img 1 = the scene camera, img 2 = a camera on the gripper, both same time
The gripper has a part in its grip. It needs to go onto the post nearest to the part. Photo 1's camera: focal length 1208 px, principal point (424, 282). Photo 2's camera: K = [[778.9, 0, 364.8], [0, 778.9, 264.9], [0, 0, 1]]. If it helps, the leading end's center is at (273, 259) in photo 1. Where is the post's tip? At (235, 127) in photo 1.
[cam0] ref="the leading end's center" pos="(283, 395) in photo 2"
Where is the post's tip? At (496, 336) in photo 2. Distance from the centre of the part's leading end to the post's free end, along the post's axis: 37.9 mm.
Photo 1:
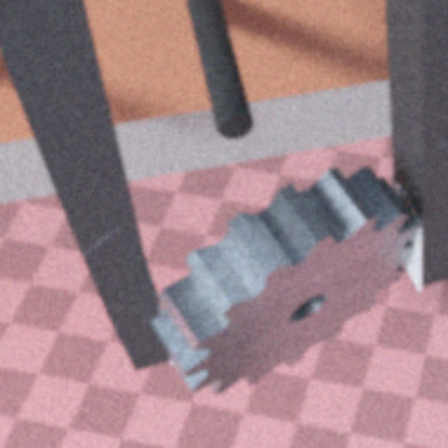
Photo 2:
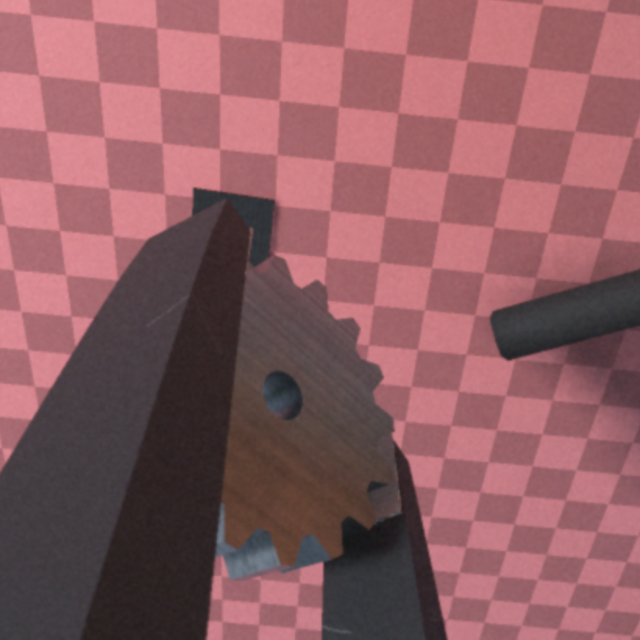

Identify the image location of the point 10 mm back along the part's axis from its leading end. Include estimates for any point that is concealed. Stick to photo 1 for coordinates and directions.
(300, 297)
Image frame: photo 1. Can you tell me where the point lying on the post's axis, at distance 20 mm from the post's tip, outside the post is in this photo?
(252, 192)
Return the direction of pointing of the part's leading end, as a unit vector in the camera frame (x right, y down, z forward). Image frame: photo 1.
[-0.58, -0.77, 0.28]
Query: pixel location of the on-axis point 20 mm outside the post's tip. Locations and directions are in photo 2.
(378, 369)
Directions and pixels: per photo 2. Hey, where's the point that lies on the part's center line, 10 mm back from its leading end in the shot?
(247, 412)
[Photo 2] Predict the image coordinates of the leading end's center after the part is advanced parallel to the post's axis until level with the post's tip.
(496, 336)
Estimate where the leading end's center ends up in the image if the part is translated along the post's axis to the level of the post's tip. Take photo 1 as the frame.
(240, 131)
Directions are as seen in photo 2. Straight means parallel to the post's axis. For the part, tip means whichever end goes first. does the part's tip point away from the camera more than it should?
no
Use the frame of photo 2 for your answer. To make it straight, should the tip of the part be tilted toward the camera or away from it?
The tip should be tilted 24.7° away from the camera.
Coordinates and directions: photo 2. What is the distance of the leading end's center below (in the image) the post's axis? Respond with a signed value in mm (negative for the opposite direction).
0
